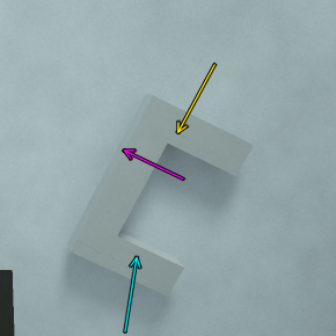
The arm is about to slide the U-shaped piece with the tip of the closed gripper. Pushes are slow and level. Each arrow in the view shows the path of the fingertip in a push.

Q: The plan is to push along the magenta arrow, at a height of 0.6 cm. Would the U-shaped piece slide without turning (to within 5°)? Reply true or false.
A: false
